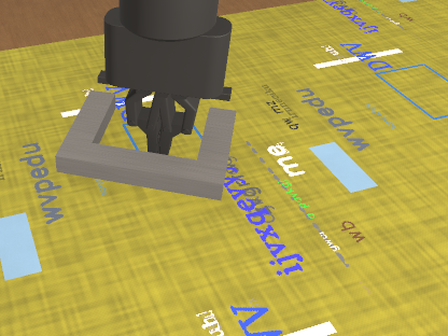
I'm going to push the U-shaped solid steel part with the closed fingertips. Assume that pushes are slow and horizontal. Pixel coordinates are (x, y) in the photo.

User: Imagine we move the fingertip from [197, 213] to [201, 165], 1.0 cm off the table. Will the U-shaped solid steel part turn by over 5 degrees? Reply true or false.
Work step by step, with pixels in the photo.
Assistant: In the photo, it goes mostly up.
The center of mass is at [146, 148].
The push's line passes right of the center of mass.
Pushing up, right of the center of mass, turns it counterclockwise.
Answer: true
